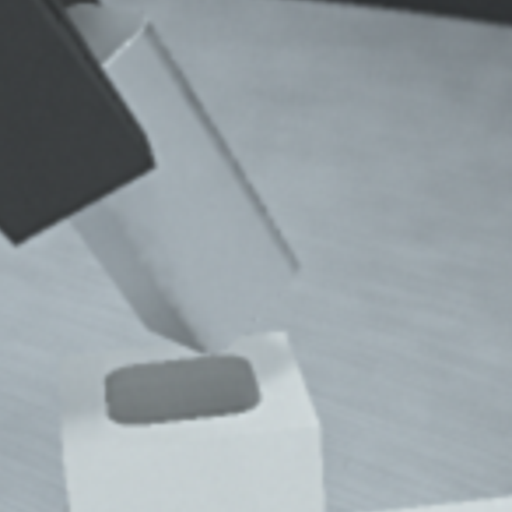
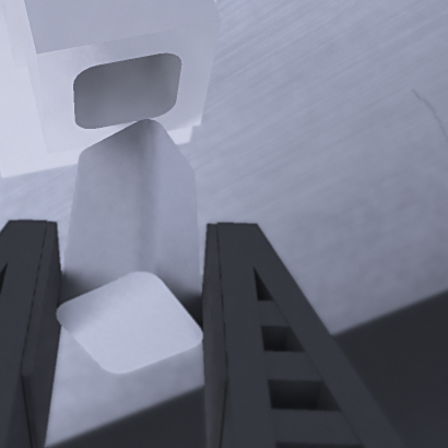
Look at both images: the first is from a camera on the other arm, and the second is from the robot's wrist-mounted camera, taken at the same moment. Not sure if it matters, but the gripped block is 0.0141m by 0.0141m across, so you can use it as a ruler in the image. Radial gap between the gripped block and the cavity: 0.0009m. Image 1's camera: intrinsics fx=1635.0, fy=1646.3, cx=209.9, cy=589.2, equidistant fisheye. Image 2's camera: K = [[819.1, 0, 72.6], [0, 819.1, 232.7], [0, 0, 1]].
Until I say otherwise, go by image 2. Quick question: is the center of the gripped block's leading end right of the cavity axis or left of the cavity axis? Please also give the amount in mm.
1.6 mm left
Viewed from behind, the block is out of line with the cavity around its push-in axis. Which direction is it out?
Counterclockwise
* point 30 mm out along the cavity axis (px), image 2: [179, 276]
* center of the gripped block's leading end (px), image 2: [137, 169]
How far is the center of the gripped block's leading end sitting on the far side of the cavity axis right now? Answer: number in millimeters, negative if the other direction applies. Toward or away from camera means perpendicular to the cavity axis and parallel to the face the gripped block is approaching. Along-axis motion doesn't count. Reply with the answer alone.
4.7
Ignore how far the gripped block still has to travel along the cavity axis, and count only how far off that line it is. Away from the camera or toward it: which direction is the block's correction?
Toward the camera.
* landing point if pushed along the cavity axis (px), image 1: [228, 385]
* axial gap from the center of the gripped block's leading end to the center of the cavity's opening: 10.2 mm
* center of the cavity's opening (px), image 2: [126, 93]
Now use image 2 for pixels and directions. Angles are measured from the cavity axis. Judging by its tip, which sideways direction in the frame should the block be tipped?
Left
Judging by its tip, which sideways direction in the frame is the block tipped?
Right
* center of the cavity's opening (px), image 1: [181, 388]
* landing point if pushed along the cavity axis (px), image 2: [121, 113]
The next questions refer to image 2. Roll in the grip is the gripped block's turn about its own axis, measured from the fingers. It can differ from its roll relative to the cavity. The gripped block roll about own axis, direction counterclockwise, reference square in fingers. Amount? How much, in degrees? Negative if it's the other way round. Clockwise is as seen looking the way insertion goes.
32
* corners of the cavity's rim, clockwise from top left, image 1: [102, 368], [247, 351], [266, 411], [108, 429]
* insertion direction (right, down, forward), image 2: [-0.20, -0.88, 0.43]
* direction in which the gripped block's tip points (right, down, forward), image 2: [0.09, -0.64, 0.77]
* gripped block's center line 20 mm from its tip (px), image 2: [132, 258]
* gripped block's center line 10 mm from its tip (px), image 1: [174, 224]
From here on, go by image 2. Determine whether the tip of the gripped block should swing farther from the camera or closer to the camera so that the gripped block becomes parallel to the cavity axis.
closer
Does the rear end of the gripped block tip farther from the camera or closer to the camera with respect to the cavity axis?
closer
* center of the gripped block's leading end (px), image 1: [221, 294]
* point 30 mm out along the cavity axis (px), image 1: [154, 109]
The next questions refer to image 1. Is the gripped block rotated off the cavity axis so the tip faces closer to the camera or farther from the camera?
farther
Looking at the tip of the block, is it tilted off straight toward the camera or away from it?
Away
